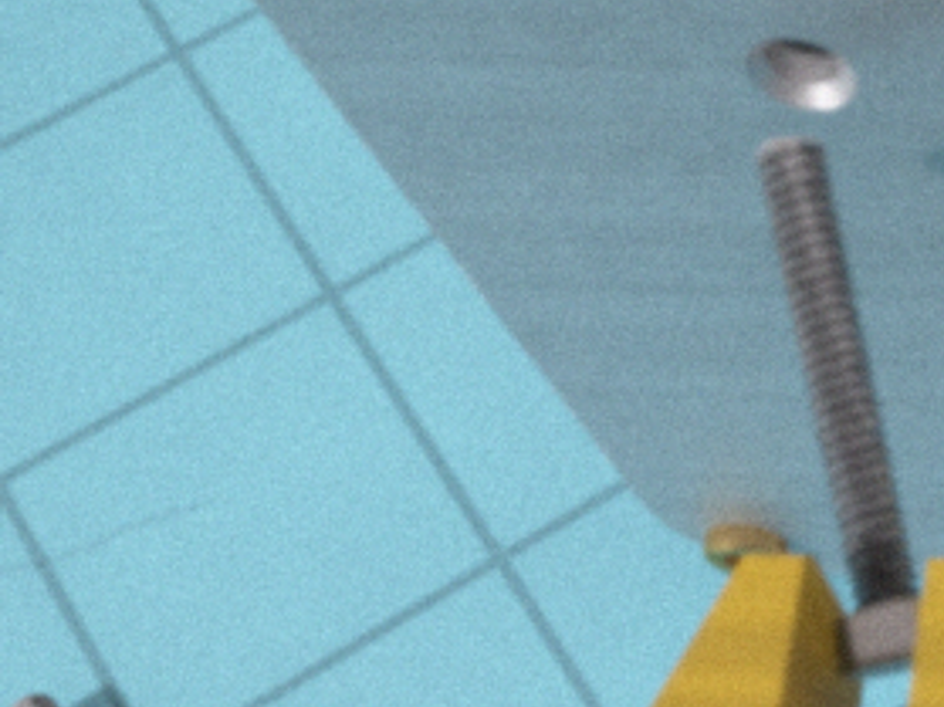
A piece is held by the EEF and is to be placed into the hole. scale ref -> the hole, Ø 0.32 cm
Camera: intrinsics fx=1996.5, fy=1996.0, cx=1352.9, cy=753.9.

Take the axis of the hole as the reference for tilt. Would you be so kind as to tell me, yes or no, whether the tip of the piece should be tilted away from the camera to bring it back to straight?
Yes

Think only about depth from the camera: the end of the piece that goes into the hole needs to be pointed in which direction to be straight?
Away from the camera

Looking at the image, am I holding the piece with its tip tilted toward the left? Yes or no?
Yes

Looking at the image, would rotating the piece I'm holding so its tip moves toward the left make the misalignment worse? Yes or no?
Yes

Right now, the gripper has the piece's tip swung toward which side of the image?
Left
